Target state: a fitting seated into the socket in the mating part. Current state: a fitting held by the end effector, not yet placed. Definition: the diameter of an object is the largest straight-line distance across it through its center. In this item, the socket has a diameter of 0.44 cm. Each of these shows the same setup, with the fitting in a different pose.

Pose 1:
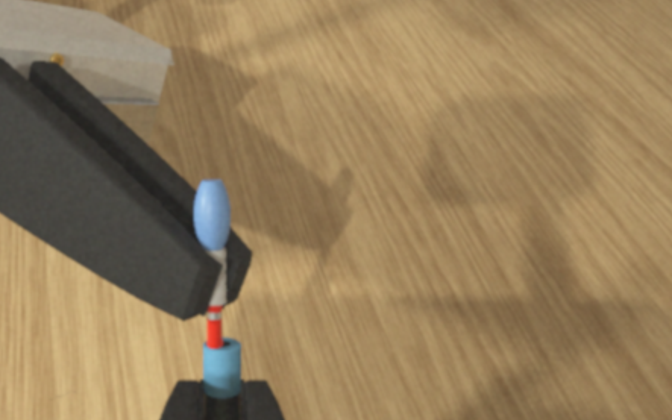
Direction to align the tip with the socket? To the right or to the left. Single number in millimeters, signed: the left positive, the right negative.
-2
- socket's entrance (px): (222, 343)
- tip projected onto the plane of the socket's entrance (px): (214, 346)

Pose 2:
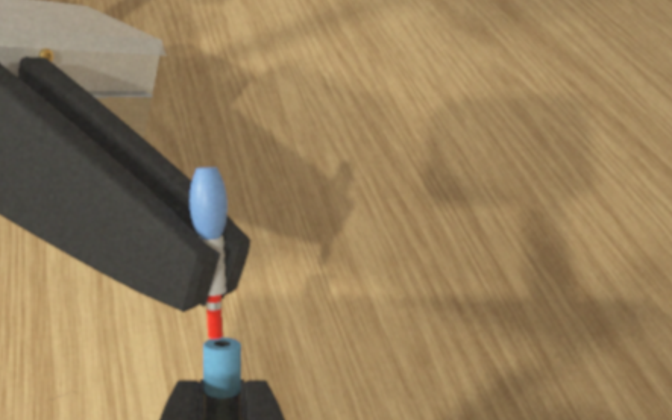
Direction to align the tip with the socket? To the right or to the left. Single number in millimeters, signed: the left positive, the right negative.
-2
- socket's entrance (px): (222, 343)
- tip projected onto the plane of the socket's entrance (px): (215, 348)

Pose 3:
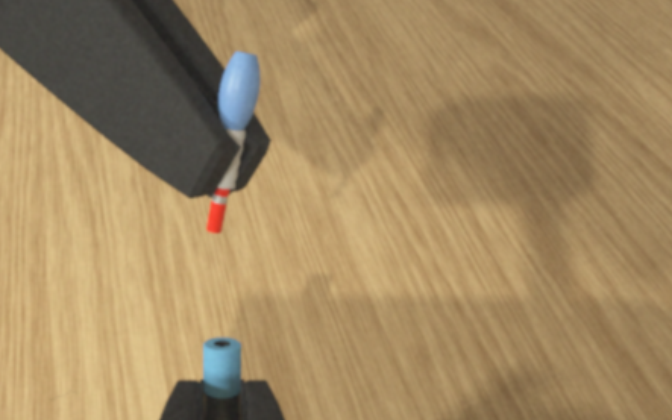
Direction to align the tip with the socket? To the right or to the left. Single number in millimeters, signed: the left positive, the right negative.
-2
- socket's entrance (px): (222, 343)
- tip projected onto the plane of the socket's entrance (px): (214, 340)

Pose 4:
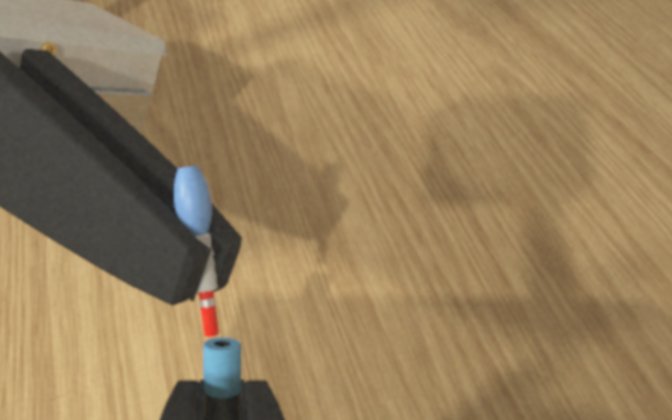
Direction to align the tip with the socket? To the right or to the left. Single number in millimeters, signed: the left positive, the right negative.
-3
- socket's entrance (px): (222, 343)
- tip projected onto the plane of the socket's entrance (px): (211, 348)

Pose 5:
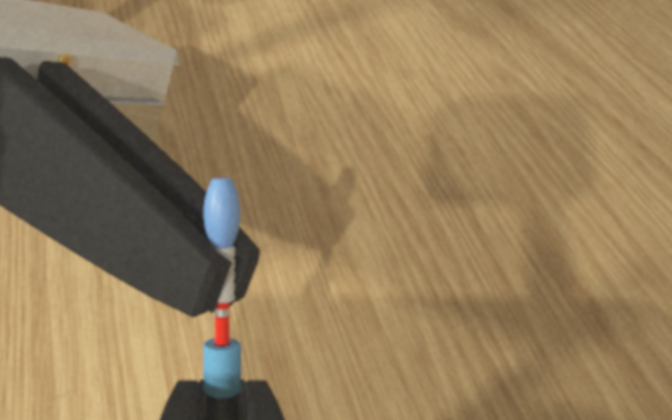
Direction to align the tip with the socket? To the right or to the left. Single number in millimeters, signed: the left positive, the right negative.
0
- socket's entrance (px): (222, 343)
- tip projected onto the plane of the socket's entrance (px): (222, 343)

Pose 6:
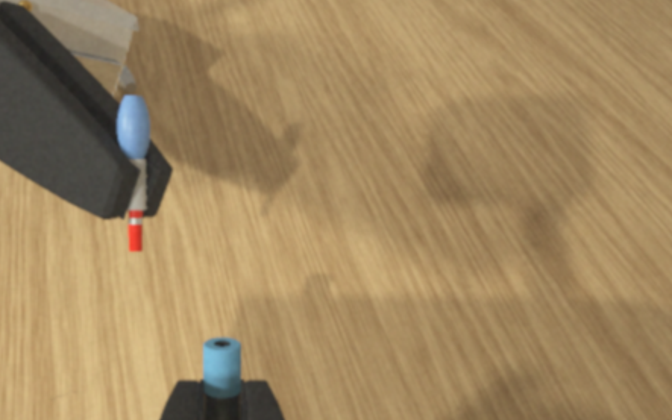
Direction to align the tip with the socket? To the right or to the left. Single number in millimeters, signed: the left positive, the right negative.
-22
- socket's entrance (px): (222, 343)
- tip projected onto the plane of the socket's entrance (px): (138, 317)
